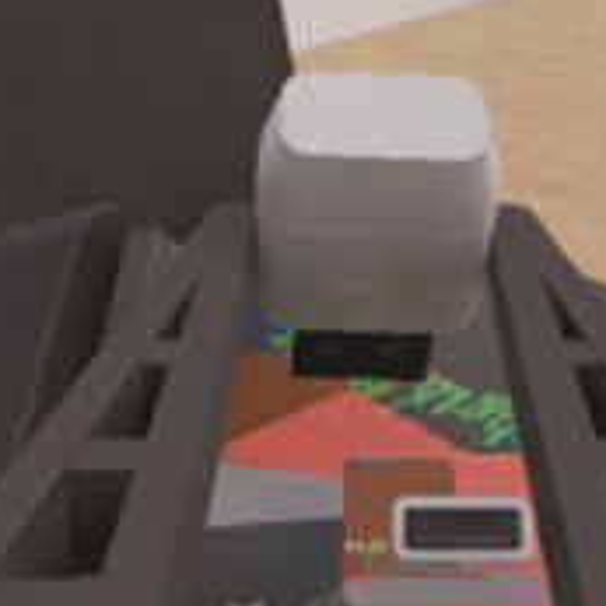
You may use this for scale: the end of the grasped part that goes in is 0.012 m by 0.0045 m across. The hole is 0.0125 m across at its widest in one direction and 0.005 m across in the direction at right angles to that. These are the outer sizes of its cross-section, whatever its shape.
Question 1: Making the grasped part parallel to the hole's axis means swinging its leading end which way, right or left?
Right

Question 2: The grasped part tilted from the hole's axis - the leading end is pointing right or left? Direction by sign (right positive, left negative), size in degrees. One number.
-3.8

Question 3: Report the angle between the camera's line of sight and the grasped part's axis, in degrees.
29.7 deg

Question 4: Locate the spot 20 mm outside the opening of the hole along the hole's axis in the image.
(472, 417)

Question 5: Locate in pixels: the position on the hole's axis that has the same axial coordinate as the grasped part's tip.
(477, 354)

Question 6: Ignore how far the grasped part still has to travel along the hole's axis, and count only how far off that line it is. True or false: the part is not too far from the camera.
True

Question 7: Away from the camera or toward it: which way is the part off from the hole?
toward

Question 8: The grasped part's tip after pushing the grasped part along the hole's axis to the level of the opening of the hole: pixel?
(360, 532)

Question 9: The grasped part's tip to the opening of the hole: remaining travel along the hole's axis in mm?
30 mm

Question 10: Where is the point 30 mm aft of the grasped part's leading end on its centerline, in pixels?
(380, 148)

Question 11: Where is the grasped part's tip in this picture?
(358, 358)

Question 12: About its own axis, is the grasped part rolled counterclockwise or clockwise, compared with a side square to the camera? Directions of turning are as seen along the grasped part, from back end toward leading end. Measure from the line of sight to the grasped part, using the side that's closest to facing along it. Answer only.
Counterclockwise

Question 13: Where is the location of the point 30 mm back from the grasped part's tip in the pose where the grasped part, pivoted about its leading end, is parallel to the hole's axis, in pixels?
(356, 114)

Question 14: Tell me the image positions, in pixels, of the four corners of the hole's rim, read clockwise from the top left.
(402, 505), (520, 505), (525, 551), (403, 551)

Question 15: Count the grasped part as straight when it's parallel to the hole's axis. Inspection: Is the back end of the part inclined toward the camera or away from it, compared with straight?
The back end is inclined 6.2° toward the camera.

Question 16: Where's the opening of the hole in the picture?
(462, 528)
